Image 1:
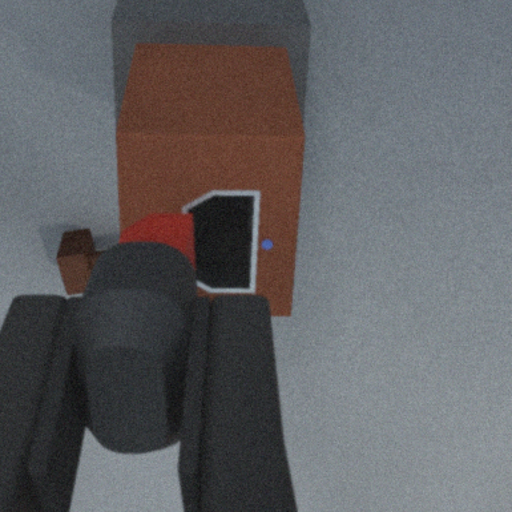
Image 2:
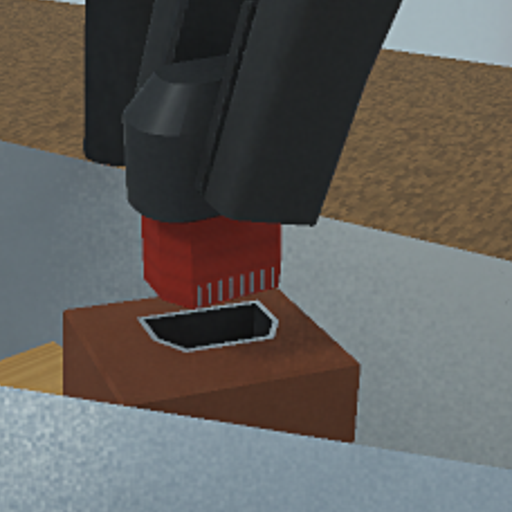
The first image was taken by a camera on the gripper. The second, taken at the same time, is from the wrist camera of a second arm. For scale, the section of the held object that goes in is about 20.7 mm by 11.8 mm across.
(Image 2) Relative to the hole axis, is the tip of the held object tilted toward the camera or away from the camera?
Away
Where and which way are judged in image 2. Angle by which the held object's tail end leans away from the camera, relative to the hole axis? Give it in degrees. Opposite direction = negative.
-6
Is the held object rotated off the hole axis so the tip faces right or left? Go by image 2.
Right
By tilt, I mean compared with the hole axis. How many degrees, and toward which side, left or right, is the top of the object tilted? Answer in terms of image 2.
3 degrees, left
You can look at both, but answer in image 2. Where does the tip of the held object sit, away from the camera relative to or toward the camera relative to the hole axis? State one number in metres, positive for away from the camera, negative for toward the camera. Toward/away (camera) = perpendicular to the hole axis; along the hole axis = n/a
-0.0110
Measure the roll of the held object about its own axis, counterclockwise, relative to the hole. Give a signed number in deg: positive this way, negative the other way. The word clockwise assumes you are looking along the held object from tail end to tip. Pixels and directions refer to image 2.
3
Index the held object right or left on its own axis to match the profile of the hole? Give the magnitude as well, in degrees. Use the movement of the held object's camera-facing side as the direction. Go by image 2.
Left, 3 degrees
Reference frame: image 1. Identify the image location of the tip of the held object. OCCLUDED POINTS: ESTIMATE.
(160, 267)
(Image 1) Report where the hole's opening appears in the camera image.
(219, 243)
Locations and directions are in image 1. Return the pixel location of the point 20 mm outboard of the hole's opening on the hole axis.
(220, 310)
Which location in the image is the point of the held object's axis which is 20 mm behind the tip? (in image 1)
(143, 335)
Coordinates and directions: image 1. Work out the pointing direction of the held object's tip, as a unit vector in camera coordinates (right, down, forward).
[0.00, -0.40, 0.91]
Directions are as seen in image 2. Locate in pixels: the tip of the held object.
(219, 281)
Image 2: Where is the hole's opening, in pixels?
(214, 326)
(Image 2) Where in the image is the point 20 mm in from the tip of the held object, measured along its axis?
(217, 164)
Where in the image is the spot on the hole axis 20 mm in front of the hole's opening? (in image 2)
(218, 216)
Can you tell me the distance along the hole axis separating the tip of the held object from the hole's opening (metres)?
0.0132 m
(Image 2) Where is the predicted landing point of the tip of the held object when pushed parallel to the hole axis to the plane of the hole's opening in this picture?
(216, 357)
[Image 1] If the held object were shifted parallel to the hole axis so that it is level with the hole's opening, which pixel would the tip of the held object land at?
(164, 225)
